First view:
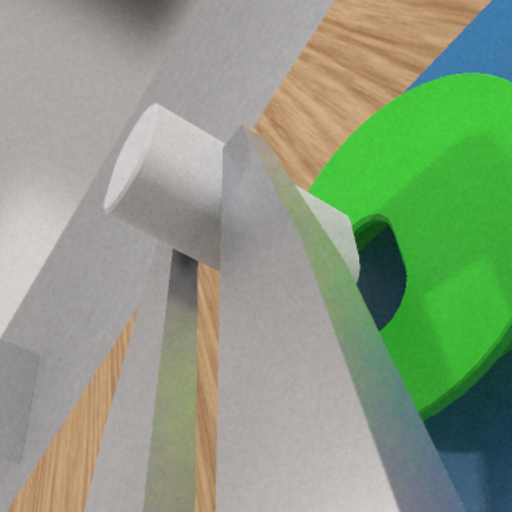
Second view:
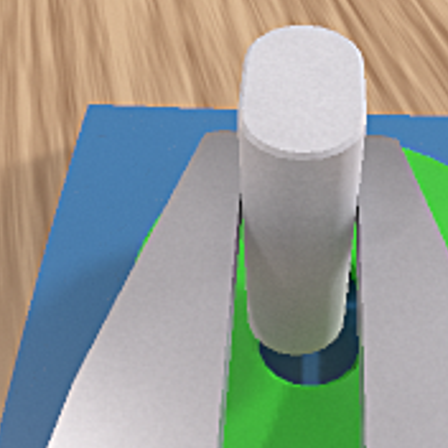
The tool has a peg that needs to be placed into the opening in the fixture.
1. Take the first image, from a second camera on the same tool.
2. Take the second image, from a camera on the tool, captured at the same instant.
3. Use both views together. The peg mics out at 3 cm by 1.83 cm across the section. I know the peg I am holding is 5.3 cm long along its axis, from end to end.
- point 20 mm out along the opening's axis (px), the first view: (296, 236)
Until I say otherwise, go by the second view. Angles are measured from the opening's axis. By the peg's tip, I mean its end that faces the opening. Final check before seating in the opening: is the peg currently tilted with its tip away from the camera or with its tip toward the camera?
It is tilted with its tip 2° toward the camera.
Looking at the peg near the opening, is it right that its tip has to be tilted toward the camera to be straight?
No
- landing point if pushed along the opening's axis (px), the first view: (356, 279)
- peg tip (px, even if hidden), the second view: (296, 290)
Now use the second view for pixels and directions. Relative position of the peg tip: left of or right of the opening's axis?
left
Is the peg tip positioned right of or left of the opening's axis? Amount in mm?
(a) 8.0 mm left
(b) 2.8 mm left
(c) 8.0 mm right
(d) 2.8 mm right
b
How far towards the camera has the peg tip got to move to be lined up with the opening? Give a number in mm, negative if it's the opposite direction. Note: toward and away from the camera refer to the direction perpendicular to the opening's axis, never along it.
0.4
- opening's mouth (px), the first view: (364, 273)
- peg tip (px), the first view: (330, 265)
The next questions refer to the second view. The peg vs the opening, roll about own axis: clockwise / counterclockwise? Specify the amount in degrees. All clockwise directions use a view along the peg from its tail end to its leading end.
0°
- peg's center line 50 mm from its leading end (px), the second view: (302, 99)
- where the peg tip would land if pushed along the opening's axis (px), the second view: (295, 311)
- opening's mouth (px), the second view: (309, 313)
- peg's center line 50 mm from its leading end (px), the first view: (143, 162)
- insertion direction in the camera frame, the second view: [-0.03, 0.75, 0.66]
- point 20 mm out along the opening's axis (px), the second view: (312, 257)
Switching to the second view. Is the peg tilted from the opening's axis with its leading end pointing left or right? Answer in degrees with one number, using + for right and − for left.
0
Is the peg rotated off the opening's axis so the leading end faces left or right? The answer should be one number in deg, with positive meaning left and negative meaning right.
0
